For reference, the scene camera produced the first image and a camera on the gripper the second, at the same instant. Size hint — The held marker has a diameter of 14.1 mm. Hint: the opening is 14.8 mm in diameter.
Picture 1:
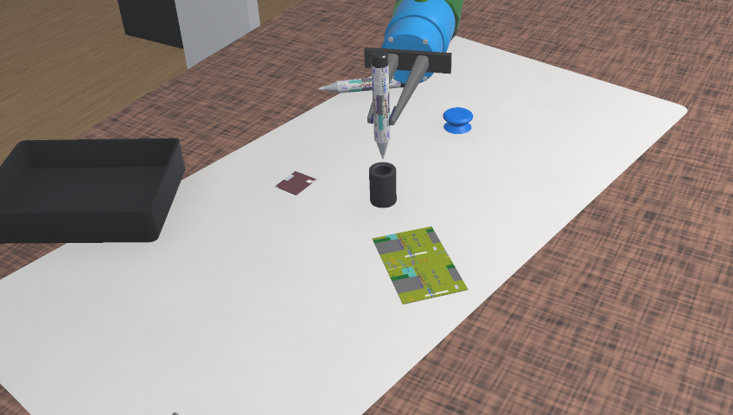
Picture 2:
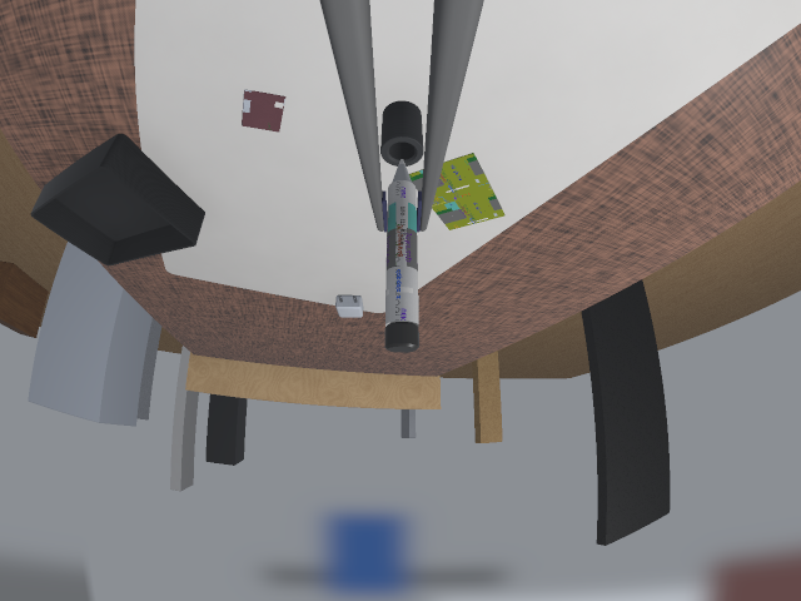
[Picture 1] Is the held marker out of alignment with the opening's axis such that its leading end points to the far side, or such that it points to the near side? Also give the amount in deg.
far side, 1 degree
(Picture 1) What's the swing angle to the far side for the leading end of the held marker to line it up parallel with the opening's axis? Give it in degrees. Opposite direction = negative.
-1
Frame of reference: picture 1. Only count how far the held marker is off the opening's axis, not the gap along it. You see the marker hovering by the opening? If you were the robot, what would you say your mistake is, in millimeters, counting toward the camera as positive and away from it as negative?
-3 mm
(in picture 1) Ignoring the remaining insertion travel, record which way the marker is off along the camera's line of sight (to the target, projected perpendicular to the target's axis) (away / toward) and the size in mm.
Away, 3 mm
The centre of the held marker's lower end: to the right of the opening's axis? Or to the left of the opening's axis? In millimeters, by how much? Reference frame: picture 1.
right, 1 mm
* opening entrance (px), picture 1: (382, 169)
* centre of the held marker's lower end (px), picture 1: (383, 158)
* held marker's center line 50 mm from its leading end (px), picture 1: (381, 109)
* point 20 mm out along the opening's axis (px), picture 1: (381, 150)
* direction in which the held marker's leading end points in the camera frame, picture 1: [0.04, 0.80, 0.60]
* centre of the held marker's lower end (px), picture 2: (401, 159)
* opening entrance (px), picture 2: (402, 152)
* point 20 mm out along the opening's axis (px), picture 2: (402, 179)
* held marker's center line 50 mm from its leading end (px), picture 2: (401, 238)
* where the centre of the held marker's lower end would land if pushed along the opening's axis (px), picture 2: (401, 148)
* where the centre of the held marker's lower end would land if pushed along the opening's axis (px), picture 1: (383, 167)
